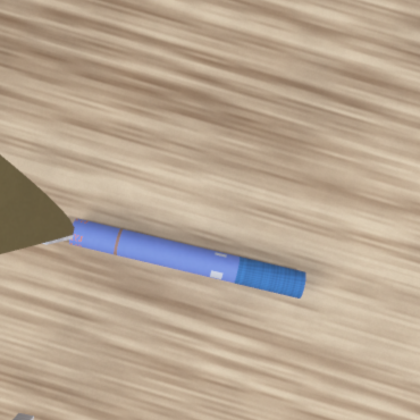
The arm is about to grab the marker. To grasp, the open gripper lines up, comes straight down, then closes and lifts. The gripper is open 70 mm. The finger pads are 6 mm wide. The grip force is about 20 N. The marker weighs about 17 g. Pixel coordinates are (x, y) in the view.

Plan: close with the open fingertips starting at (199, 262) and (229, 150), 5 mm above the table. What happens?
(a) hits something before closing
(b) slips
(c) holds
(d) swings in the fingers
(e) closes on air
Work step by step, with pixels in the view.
Way in: a finger hits the marker at (194, 263).
Answer: a
